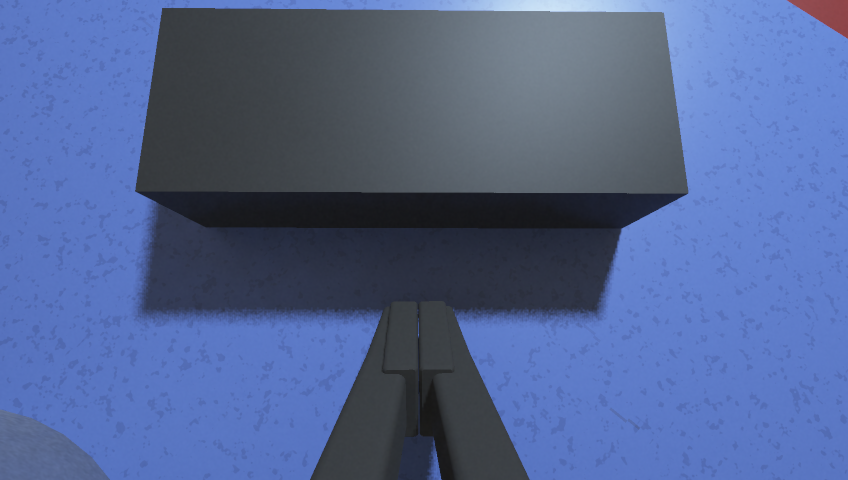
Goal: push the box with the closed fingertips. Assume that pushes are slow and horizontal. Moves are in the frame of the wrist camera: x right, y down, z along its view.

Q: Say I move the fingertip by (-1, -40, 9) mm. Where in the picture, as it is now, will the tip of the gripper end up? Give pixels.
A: (416, 168)

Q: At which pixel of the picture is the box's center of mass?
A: (415, 129)

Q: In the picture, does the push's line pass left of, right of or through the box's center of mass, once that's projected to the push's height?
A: Through it

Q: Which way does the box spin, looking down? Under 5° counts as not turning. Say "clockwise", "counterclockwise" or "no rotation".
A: no rotation
